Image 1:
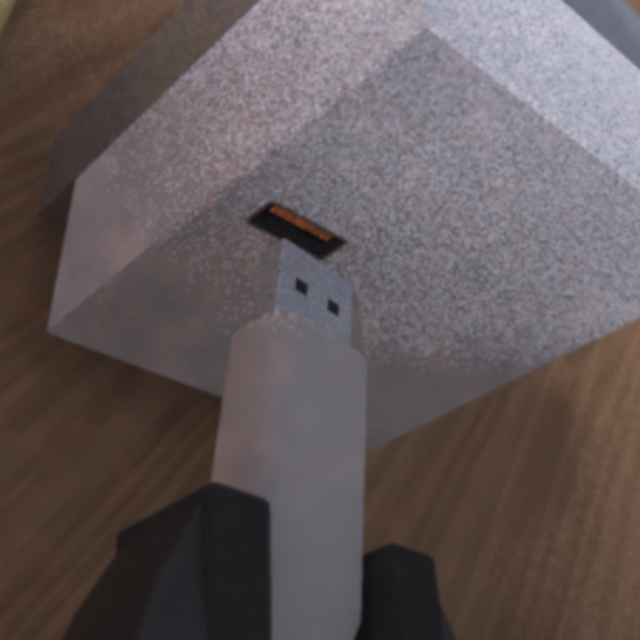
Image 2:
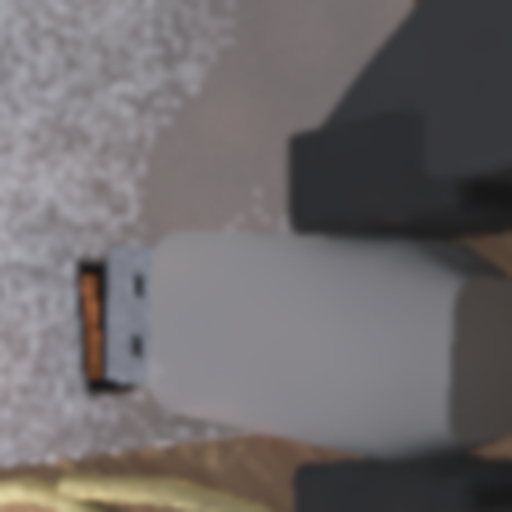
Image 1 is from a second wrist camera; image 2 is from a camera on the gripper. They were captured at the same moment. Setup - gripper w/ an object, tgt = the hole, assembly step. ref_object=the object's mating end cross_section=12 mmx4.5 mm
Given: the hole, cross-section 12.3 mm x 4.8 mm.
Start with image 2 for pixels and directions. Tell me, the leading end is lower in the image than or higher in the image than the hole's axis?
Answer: Higher

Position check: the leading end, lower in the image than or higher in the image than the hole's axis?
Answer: Higher

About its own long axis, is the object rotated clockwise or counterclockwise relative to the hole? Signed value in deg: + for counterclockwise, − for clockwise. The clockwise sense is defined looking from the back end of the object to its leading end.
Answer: -3

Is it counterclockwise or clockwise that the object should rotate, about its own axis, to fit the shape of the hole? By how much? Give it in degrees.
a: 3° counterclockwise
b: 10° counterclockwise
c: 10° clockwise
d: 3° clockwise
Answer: a

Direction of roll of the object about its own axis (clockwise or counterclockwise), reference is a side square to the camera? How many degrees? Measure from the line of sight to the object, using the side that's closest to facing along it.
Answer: Counterclockwise, 6°

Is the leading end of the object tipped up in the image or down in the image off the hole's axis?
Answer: Up

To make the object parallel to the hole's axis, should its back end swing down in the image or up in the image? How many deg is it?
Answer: Up, 6°
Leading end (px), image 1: (307, 268)
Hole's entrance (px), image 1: (297, 231)
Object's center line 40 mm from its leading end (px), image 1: (280, 592)
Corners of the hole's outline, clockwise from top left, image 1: (247, 221), (271, 202), (345, 241), (321, 258)
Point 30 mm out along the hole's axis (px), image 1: (298, 451)
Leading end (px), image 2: (128, 311)
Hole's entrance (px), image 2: (105, 326)
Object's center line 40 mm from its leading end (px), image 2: (414, 350)
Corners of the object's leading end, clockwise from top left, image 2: (107, 245), (151, 246), (148, 376), (104, 377)
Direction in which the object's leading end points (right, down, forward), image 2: [-0.65, -0.12, 0.75]
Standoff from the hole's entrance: 5.4 mm
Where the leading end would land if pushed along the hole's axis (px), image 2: (100, 313)
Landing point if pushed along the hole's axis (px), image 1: (306, 234)

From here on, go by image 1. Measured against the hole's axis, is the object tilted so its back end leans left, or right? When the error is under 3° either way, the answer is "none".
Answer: Left

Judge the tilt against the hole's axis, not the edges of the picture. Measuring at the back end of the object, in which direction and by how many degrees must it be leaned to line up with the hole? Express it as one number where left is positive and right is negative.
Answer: -4°

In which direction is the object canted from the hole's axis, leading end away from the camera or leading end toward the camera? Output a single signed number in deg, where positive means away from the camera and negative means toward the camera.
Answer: 4
